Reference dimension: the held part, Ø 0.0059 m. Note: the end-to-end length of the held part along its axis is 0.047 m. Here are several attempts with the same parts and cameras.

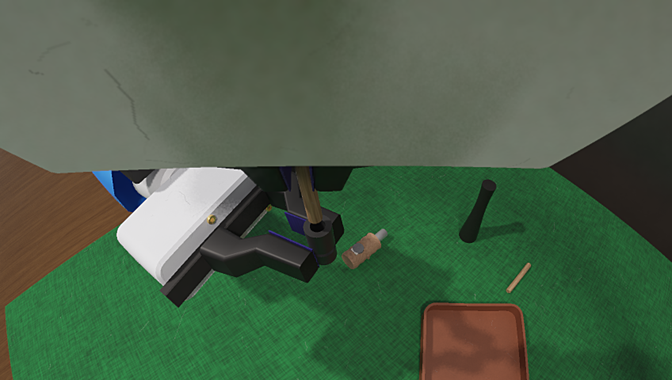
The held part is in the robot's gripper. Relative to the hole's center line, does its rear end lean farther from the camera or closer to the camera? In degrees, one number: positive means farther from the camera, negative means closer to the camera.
-1

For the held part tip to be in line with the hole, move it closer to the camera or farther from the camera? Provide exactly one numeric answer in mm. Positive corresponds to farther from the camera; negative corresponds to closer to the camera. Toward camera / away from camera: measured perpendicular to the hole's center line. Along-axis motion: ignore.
-0.1

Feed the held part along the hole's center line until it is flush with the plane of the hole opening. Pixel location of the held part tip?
(317, 225)

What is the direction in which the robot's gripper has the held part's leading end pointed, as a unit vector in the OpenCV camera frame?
[0.10, 0.66, 0.74]

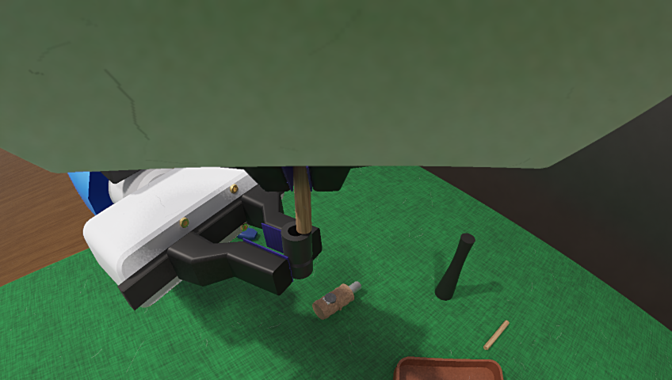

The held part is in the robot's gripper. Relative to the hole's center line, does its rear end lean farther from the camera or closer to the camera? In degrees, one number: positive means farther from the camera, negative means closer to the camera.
0

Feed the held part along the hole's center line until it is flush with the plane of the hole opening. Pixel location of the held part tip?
(304, 230)

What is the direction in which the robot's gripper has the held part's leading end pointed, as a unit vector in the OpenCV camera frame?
[-0.02, 0.82, 0.56]

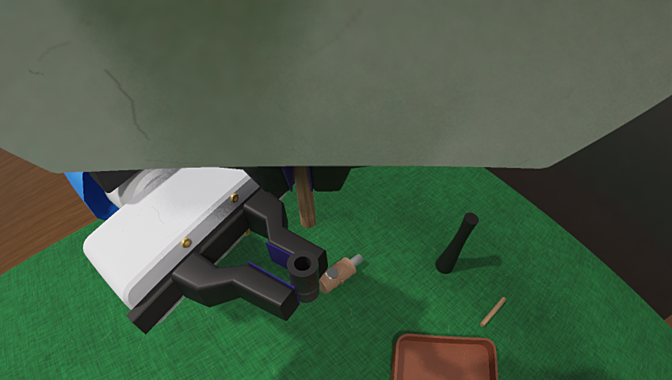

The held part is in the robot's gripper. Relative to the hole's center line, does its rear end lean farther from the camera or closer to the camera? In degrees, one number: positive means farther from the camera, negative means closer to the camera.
2

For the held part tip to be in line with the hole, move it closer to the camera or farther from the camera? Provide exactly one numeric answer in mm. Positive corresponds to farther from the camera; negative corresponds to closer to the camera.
-15.3

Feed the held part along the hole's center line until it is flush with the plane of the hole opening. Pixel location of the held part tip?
(309, 231)

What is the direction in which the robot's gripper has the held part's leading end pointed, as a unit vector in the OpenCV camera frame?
[0.02, 0.73, 0.68]

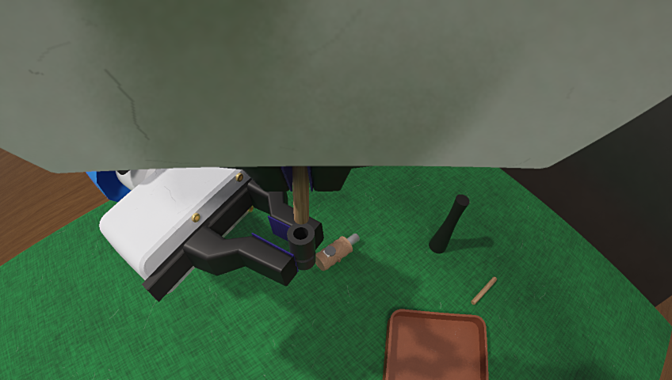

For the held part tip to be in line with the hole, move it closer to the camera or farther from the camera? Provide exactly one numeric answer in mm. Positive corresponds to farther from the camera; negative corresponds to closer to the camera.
1.5

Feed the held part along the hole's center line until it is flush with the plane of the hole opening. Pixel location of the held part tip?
(303, 235)

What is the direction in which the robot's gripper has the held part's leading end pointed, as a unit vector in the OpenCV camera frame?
[-0.07, 0.67, 0.74]

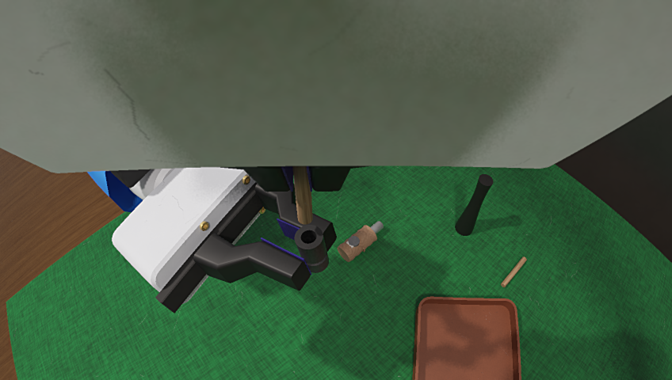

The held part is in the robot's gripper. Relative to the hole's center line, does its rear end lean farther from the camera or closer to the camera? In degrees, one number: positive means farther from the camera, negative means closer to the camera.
1

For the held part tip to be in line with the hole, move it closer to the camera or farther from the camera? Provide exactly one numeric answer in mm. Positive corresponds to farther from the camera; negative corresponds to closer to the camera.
-3.6

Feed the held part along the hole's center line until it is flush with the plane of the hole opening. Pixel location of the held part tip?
(308, 229)

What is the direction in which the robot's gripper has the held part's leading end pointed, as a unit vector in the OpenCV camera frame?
[-0.02, 0.67, 0.74]

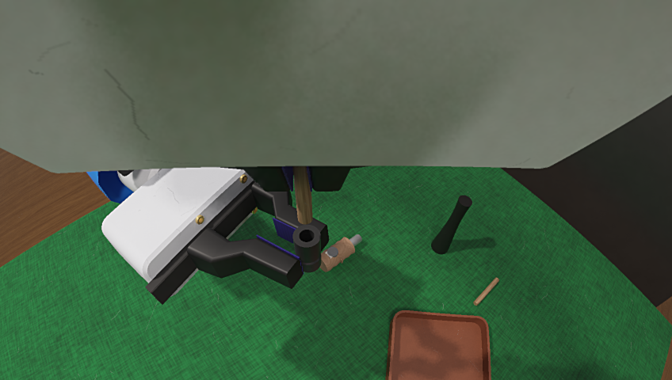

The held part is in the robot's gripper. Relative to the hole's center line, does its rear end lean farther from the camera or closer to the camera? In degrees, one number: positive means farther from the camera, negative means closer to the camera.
0

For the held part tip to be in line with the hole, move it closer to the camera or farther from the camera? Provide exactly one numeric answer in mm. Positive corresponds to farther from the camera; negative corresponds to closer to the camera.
0.0

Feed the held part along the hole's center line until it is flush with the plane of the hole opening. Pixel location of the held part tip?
(306, 235)

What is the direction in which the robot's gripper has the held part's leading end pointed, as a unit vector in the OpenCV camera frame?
[-0.02, 0.67, 0.74]

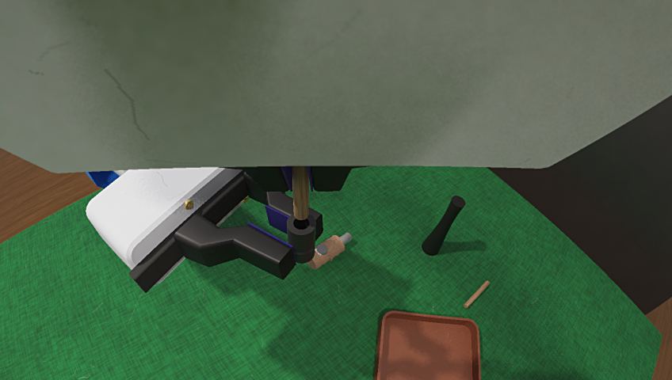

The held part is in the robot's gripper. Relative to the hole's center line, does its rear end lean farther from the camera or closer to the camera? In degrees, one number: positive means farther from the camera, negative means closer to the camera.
-6

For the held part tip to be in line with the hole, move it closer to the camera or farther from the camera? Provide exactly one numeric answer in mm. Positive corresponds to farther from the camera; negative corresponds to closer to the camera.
-2.4

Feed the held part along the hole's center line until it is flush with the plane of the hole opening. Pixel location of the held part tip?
(301, 218)

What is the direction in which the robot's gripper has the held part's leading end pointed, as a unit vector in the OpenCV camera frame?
[-0.07, 0.60, 0.79]

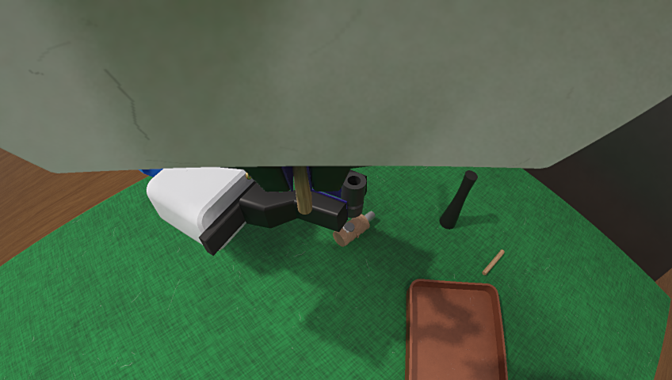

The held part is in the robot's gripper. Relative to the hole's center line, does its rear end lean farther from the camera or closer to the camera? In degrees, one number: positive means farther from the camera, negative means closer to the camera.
-12

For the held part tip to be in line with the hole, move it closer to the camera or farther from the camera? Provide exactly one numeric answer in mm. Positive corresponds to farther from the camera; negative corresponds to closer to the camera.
27.3

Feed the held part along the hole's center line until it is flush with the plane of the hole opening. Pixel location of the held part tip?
(306, 224)

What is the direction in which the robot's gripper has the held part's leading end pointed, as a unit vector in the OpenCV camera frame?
[-0.03, 0.51, 0.86]
